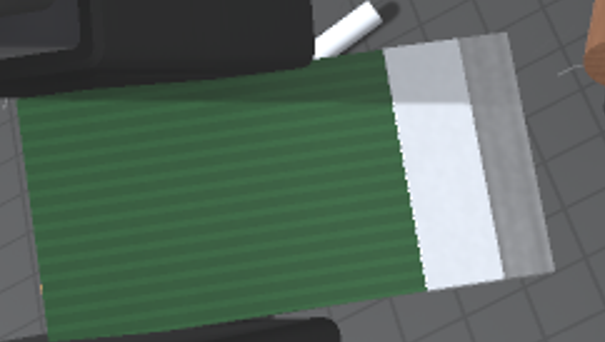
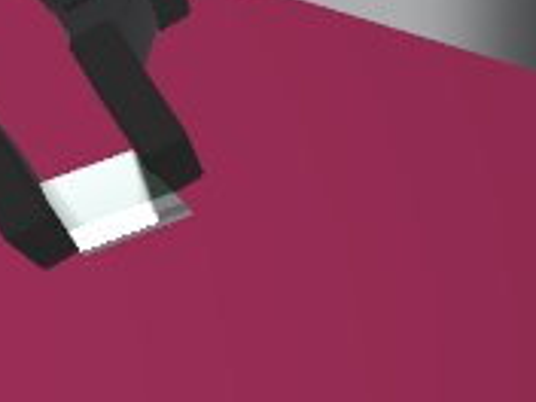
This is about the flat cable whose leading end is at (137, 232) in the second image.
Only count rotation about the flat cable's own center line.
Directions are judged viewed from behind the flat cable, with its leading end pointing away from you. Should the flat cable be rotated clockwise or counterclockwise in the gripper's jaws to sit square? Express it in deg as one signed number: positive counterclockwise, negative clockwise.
-12
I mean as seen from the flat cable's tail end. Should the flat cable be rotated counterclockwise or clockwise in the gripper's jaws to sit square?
clockwise
